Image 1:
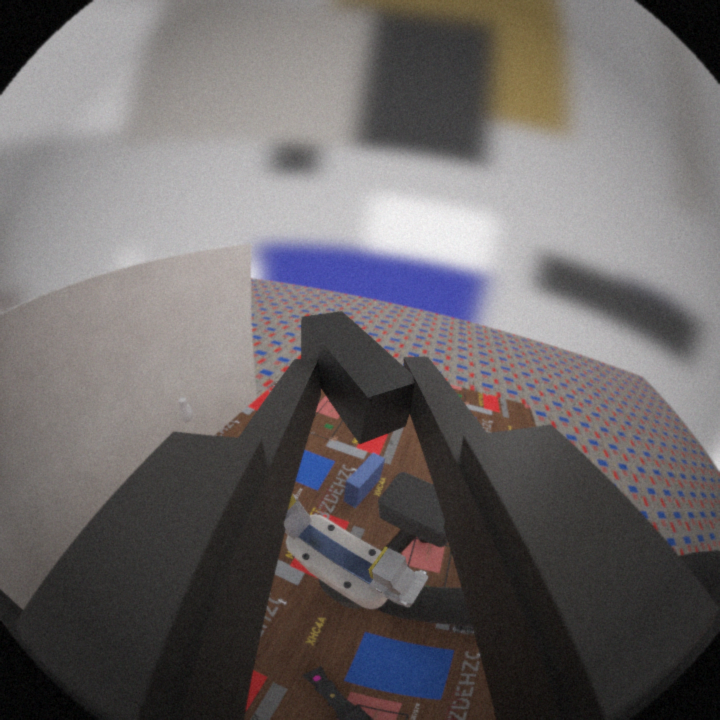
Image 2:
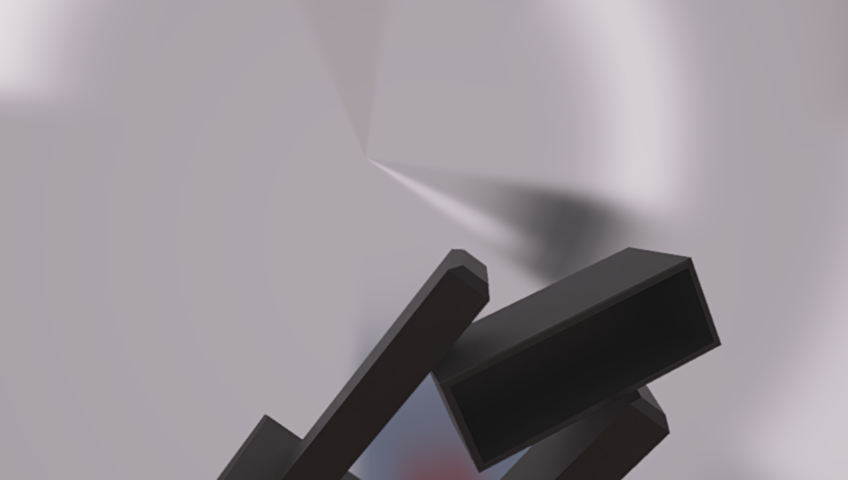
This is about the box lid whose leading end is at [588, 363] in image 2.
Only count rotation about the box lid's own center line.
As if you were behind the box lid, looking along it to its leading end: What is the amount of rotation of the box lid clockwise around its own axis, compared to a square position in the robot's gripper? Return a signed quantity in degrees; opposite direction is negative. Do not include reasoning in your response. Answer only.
-30
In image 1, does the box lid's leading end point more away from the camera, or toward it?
Away
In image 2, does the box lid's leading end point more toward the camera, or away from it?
Toward
